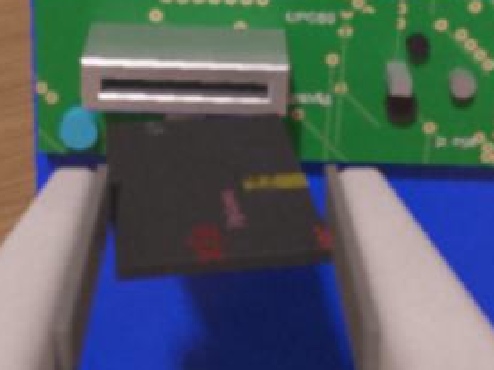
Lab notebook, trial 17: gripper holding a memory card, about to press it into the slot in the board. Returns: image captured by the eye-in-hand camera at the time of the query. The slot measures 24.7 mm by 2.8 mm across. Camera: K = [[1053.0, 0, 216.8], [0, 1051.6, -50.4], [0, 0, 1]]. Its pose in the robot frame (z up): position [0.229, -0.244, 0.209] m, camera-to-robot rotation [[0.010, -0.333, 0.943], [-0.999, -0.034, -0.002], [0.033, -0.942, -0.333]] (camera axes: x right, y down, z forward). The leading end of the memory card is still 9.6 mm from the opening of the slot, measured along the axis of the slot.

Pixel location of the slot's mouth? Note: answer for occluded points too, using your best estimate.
(184, 89)
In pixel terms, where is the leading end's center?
(192, 124)
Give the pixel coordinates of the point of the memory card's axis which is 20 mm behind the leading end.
(211, 204)
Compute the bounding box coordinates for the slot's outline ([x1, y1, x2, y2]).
[100, 78, 269, 100]
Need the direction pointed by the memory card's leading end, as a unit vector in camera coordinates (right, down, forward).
[-0.14, -0.32, 0.94]
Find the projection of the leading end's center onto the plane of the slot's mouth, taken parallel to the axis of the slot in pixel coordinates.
(194, 92)
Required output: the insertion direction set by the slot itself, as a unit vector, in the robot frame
[1.00, 0.01, 0.00]
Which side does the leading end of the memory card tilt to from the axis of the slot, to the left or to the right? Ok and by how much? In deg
left, 8 degrees
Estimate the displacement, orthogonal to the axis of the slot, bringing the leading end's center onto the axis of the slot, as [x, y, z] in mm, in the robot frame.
[0.0, 1.4, 0.4]
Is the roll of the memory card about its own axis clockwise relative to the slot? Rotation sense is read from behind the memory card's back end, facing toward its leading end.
no
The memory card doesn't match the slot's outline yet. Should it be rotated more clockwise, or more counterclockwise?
It should be rotated more clockwise.
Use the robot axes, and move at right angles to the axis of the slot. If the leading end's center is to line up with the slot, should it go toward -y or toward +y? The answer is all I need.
+y
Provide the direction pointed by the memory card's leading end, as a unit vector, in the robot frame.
[0.99, 0.15, -0.01]
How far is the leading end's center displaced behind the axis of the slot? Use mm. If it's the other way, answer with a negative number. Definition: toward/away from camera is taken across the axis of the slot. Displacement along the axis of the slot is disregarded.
0.3
